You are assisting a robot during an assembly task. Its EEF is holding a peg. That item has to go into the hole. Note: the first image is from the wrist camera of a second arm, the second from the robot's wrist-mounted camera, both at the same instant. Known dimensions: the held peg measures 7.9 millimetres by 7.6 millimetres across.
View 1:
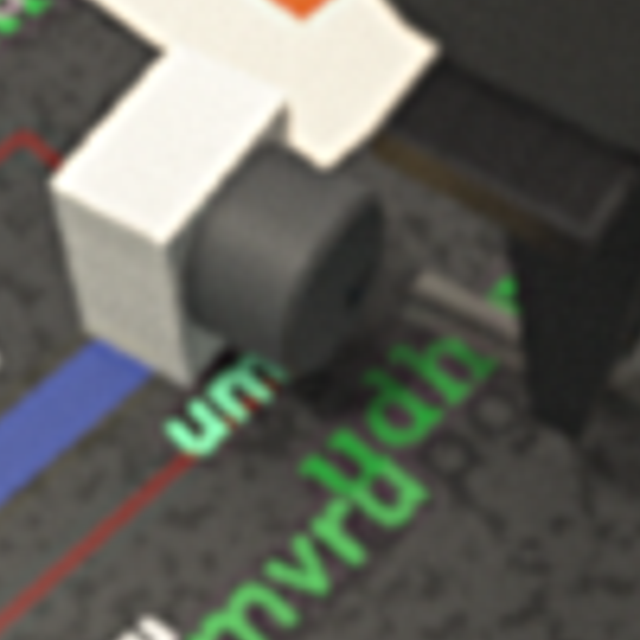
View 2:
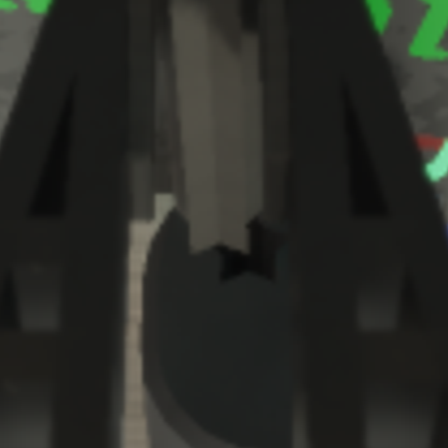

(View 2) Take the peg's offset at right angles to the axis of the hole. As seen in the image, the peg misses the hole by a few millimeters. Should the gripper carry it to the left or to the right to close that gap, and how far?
To the right, 2.7 mm

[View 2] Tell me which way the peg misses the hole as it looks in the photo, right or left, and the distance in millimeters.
Left, 2.7 millimeters

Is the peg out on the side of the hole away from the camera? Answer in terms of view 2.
No

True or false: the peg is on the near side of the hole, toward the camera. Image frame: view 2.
True

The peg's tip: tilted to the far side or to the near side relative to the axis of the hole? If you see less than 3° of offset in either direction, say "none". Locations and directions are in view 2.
none

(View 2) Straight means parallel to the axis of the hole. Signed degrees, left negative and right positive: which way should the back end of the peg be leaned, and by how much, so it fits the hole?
+2°

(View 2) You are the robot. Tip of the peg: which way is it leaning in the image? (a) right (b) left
a
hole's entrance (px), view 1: [358, 288]
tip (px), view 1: [416, 293]
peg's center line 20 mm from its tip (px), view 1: [526, 346]
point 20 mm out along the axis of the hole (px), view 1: [464, 342]
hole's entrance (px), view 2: [248, 247]
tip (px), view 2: [219, 220]
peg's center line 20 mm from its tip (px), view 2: [212, 94]
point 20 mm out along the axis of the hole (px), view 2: [252, 134]
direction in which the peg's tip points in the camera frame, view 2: [0.03, 0.57, 0.82]
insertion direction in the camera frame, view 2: [0.00, 0.56, 0.83]
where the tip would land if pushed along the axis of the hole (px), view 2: [218, 268]
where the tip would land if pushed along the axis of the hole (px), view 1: [367, 268]
